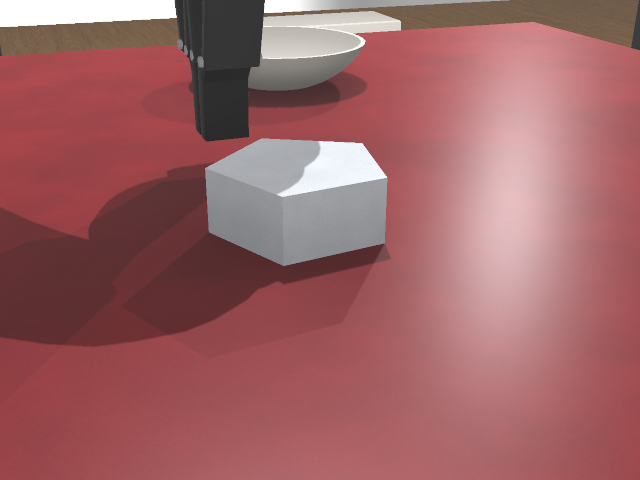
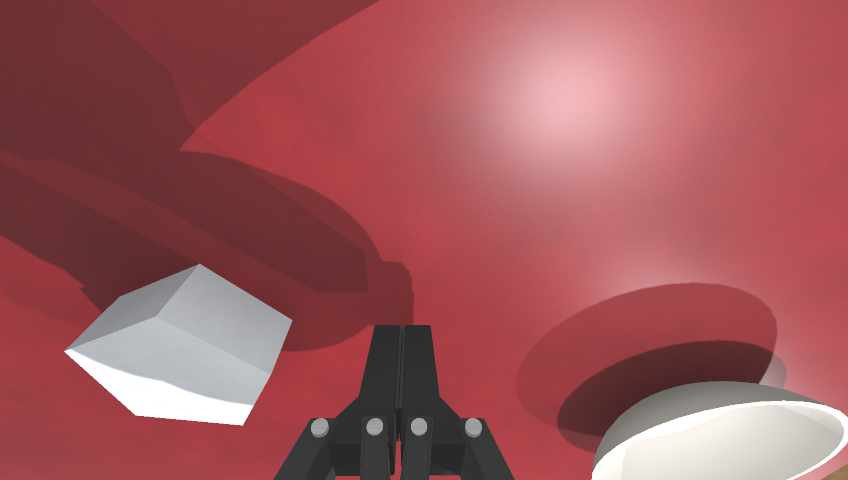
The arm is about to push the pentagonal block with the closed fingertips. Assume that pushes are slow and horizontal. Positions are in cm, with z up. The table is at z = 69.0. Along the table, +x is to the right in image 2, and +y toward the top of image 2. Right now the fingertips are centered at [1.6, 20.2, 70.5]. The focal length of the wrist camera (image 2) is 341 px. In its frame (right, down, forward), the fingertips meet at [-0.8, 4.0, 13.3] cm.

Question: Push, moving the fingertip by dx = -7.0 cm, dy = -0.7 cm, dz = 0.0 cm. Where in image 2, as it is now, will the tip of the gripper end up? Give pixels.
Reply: [226, 355]

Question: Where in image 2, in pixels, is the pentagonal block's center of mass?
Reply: [196, 351]

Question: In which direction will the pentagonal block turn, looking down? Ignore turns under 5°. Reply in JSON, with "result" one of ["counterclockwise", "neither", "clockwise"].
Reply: {"result": "neither"}

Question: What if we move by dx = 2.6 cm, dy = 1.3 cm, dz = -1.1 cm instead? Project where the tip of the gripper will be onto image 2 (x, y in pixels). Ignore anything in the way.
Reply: [470, 298]

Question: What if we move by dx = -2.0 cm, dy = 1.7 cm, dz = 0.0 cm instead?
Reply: [345, 314]

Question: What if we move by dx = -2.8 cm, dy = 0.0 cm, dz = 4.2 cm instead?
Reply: [299, 462]
